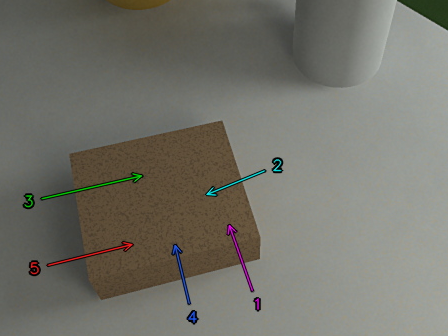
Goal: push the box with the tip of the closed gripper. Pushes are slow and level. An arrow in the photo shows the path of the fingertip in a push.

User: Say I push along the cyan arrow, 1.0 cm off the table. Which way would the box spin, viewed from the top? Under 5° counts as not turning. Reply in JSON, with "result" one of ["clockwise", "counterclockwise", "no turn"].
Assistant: {"result": "no turn"}
